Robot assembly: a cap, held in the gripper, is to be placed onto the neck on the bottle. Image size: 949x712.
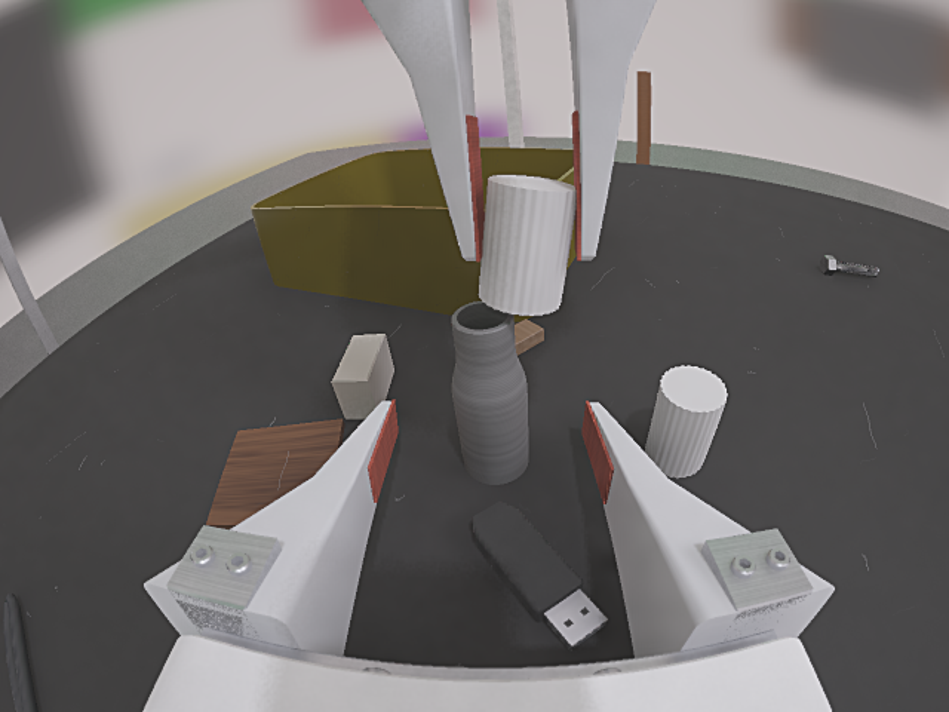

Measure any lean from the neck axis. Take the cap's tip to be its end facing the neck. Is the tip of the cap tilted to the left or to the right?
The tip is tilted to the left.
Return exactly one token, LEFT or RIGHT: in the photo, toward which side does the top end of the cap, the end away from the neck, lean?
RIGHT
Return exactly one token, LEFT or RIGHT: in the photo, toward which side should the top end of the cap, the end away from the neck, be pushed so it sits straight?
LEFT
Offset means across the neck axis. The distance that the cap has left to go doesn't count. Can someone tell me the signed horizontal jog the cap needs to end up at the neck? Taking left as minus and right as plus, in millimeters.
-10 mm
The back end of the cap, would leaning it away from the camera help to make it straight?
No
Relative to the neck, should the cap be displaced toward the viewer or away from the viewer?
Toward the viewer
